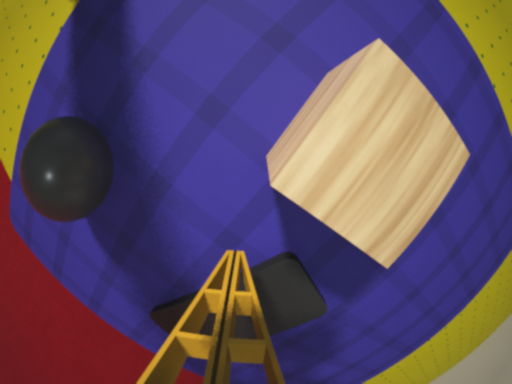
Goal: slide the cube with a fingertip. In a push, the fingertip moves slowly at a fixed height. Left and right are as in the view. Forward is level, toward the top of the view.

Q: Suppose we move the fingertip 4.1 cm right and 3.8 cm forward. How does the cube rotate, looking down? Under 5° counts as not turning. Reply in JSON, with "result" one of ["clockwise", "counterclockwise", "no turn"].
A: {"result": "no turn"}

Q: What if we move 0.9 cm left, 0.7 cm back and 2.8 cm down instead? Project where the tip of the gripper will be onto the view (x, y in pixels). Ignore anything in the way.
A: (226, 240)
